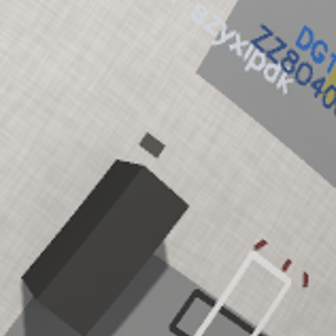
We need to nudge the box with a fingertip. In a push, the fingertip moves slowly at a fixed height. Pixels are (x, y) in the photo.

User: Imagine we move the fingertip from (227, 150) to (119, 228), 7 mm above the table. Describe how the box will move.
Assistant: It slides along with almost no turn.
